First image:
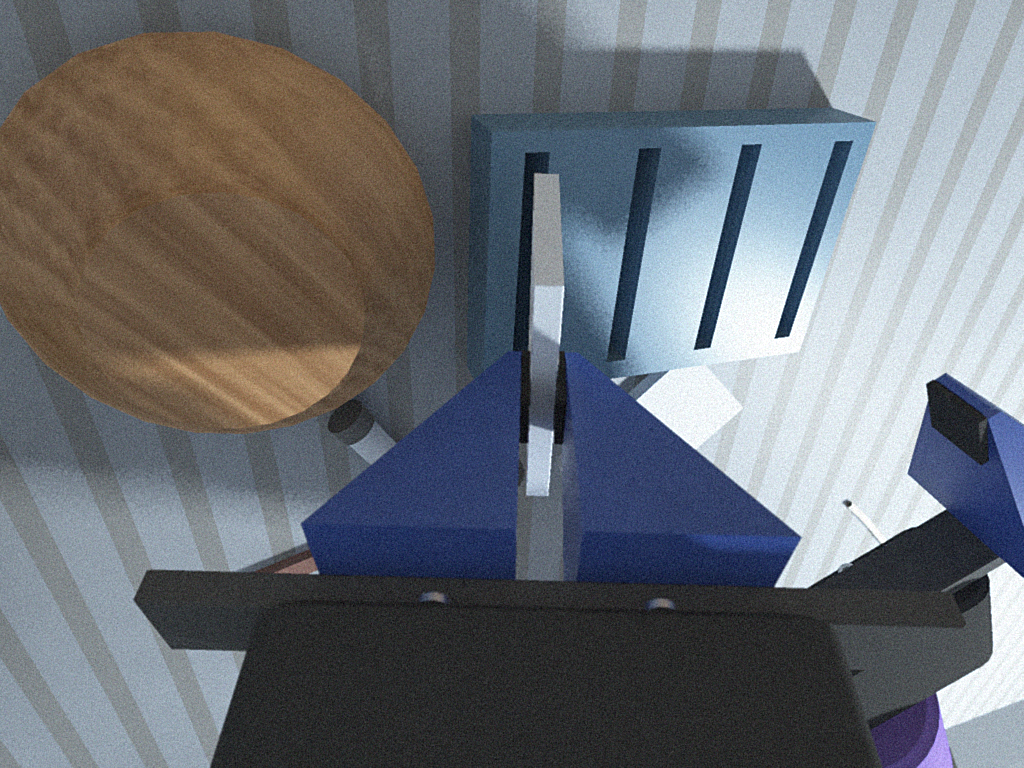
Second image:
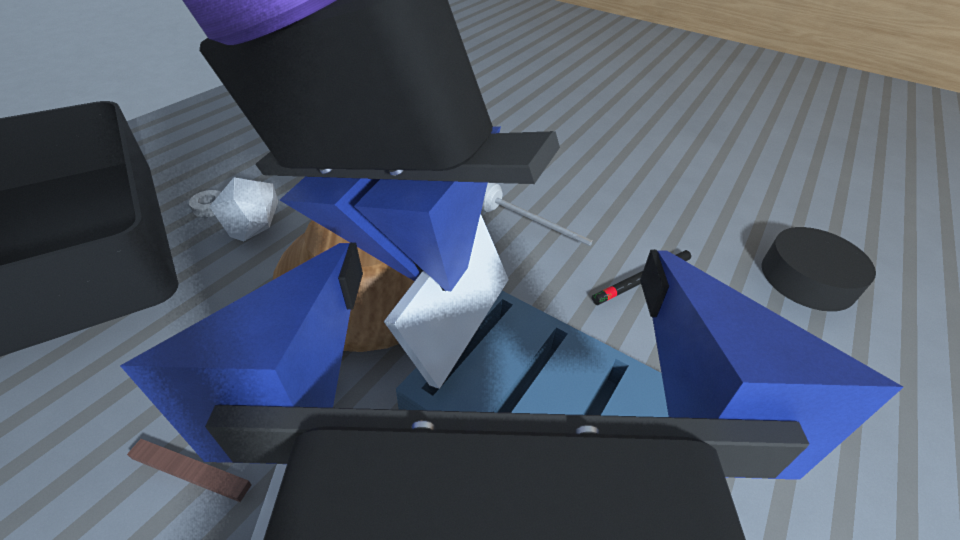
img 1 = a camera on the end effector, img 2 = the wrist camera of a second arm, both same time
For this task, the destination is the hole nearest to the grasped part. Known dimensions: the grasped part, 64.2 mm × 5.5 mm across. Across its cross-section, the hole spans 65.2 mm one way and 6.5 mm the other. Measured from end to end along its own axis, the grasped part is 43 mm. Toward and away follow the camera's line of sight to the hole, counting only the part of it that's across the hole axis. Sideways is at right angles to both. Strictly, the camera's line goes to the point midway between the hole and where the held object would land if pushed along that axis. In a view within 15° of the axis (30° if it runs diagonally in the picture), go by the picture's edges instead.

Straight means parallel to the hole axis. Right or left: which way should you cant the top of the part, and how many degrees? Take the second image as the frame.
Right, 22 degrees
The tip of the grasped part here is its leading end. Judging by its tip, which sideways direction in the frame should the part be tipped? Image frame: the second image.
Left
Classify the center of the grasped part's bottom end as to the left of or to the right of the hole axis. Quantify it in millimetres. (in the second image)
0.2 mm right
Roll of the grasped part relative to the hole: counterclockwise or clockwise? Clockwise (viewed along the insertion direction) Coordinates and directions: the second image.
counterclockwise
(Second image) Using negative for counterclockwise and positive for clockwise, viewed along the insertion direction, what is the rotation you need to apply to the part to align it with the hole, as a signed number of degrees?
+4°
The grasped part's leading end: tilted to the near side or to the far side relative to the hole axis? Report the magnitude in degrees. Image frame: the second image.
2 deg to the near side
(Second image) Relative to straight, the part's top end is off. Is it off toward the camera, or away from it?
away
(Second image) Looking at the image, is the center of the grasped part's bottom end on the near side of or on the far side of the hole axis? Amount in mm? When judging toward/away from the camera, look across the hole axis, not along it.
0.4 mm to the far side
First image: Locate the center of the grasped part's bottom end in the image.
(541, 288)
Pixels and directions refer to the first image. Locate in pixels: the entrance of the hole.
(528, 274)
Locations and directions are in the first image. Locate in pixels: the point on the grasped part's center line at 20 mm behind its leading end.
(541, 337)
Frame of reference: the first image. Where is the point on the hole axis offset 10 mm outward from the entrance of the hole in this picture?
(541, 290)
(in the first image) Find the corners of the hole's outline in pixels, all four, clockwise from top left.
(525, 152), (549, 151), (531, 372), (511, 375)
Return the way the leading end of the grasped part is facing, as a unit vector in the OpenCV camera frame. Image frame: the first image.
[0.03, -0.70, 0.71]
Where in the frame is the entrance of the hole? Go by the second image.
(470, 343)
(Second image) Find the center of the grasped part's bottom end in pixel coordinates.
(472, 329)
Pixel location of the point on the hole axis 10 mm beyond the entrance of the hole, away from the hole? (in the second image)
(471, 329)
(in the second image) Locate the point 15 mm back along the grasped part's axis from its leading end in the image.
(460, 307)
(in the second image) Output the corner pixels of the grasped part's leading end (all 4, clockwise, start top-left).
(499, 278), (508, 279), (439, 389), (429, 385)
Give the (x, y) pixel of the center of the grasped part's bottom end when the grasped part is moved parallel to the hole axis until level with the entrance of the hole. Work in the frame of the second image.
(471, 342)
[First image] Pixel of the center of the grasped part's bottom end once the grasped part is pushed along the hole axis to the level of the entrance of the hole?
(528, 272)
